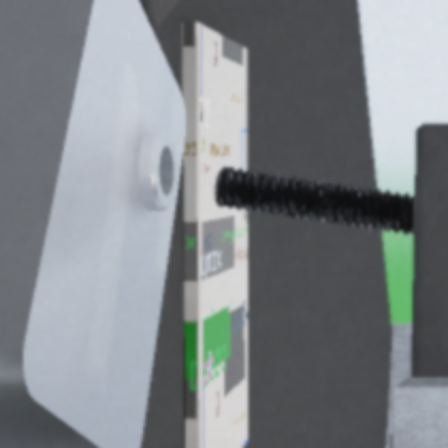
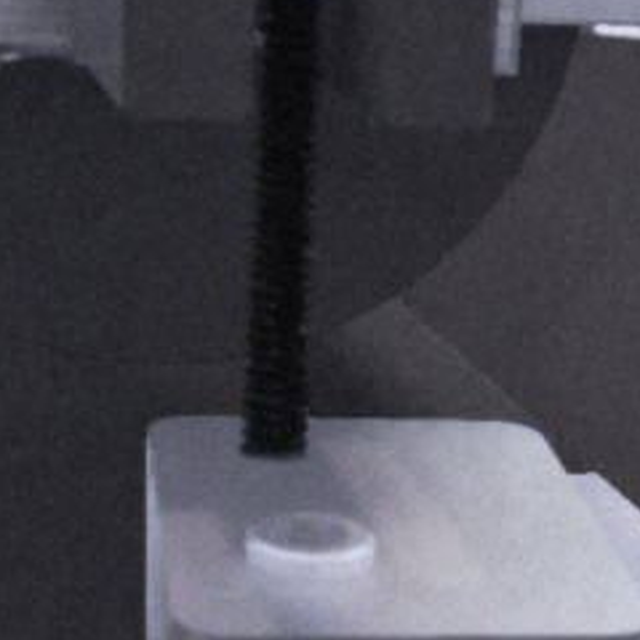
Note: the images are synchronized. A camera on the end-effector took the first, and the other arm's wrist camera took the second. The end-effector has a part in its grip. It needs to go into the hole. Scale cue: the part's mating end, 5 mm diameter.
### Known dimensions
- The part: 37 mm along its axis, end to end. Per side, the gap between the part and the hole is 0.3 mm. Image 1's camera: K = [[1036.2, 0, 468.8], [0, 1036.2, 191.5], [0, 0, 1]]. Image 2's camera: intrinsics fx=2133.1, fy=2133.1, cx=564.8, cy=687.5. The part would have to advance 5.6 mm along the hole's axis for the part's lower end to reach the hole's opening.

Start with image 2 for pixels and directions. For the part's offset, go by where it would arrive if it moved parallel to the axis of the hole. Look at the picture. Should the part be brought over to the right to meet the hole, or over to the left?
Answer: right

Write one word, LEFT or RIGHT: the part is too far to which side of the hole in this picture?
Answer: LEFT

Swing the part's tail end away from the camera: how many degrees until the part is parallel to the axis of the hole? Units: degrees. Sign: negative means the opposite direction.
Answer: -10
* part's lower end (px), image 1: [221, 186]
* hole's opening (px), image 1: [166, 170]
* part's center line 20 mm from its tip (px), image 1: [392, 211]
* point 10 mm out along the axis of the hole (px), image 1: [256, 170]
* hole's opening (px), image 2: [311, 532]
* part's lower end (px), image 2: [273, 455]
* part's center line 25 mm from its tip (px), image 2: [289, 85]
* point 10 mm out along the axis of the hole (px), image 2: [316, 397]
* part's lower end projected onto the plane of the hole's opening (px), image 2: [271, 529]
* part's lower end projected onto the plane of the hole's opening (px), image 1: [172, 186]

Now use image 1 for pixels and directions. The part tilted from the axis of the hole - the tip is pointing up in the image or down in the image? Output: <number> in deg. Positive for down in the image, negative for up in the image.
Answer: -8

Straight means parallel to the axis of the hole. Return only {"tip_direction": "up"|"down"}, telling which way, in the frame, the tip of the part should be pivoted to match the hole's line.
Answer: {"tip_direction": "down"}
